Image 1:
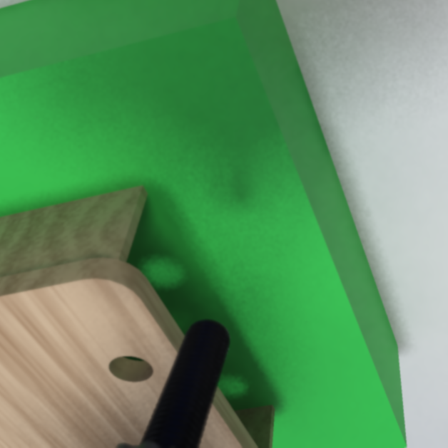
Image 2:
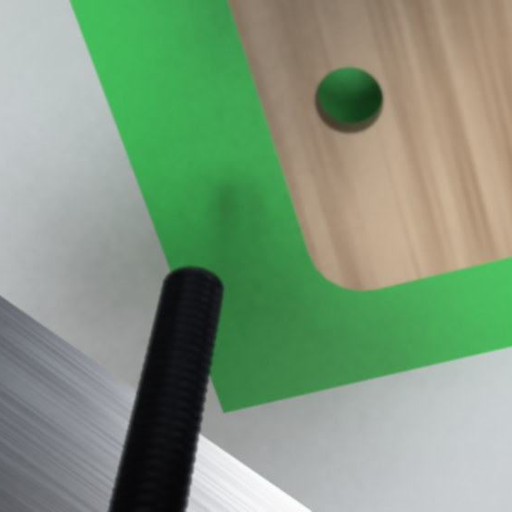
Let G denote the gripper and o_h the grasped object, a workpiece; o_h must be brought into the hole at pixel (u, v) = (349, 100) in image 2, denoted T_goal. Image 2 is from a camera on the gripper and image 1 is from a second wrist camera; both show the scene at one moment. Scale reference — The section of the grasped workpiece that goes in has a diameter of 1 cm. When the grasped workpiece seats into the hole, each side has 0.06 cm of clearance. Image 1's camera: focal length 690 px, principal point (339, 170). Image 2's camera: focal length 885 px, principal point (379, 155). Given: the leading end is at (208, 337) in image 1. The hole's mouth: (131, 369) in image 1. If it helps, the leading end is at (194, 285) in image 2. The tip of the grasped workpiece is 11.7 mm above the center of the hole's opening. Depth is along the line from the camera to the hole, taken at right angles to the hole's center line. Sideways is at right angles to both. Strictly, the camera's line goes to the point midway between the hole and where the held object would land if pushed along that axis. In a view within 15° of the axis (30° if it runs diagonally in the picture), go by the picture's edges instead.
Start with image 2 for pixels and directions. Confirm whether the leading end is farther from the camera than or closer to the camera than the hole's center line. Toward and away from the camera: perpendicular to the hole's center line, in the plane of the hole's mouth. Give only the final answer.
Farther
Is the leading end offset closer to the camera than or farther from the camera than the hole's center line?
Farther
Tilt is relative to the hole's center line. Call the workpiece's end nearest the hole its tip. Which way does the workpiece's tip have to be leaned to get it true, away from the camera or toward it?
Away
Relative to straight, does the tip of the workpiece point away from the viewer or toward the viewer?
toward
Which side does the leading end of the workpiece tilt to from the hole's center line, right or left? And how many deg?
8 deg left
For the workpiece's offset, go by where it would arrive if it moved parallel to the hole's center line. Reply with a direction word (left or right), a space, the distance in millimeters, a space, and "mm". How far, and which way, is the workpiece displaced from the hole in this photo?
left 13.3 mm
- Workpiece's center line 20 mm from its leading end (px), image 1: (188, 394)
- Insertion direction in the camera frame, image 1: [-0.01, -0.63, 0.78]
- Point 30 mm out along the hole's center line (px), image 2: (339, 156)
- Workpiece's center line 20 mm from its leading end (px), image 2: (172, 389)
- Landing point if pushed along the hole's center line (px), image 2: (208, 256)
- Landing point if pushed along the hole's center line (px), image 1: (215, 296)
